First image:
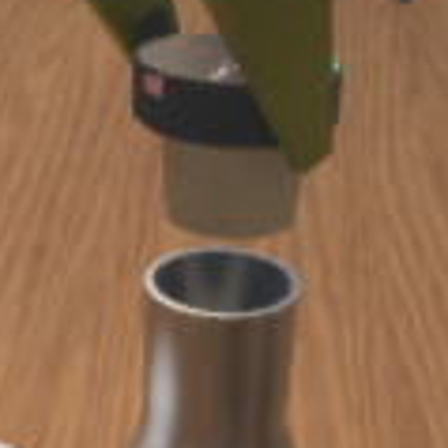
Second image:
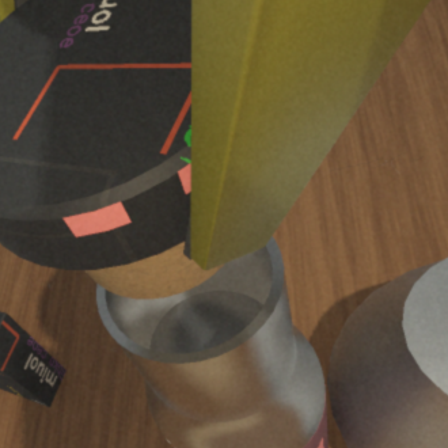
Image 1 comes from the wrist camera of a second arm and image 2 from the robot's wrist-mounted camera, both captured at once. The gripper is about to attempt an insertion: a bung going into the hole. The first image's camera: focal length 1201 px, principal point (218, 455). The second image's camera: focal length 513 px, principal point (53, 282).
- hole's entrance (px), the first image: (222, 280)
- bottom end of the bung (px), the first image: (230, 214)
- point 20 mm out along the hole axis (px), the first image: (227, 191)
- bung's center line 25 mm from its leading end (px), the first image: (236, 91)
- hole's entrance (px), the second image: (183, 277)
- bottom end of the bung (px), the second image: (156, 224)
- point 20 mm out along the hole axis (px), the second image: (152, 208)
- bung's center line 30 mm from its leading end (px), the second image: (87, 74)
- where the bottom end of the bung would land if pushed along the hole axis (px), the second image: (178, 274)
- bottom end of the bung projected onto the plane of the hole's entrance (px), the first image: (226, 282)
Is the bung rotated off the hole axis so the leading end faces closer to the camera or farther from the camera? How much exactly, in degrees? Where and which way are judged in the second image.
farther, 2°
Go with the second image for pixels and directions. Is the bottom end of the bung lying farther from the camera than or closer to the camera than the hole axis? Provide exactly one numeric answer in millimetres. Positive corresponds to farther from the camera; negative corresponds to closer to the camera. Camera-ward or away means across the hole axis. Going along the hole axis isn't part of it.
0.9
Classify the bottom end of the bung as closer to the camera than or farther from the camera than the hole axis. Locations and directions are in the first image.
closer
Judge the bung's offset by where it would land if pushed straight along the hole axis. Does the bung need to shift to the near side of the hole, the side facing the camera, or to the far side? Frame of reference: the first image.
far
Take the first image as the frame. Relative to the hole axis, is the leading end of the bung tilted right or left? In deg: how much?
right, 1°
